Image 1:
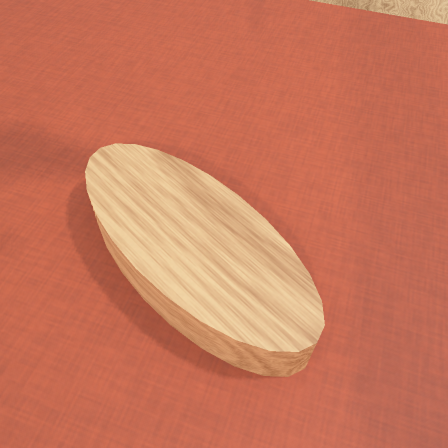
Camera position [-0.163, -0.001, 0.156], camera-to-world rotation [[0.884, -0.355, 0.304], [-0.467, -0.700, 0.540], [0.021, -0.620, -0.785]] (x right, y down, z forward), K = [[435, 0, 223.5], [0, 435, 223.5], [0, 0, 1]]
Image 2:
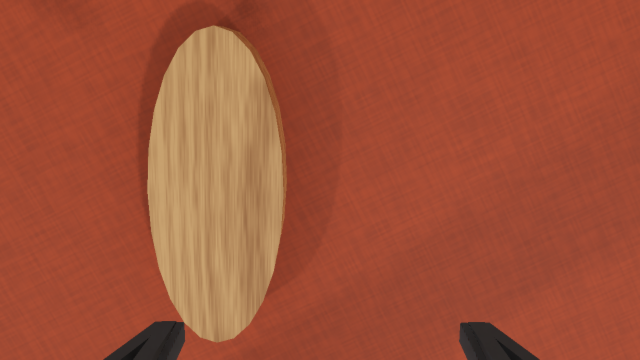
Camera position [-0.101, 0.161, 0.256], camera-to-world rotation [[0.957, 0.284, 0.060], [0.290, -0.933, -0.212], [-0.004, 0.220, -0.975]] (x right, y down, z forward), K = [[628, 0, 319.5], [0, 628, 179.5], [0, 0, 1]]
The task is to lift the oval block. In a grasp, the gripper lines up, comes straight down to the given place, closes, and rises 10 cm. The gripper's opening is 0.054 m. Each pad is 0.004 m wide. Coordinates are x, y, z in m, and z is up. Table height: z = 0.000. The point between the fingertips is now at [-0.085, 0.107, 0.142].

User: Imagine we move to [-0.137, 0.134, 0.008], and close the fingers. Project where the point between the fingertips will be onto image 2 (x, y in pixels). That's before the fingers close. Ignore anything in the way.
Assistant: [215, 79]

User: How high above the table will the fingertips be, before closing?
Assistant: 0.008 m

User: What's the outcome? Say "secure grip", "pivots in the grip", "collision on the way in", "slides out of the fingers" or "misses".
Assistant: secure grip
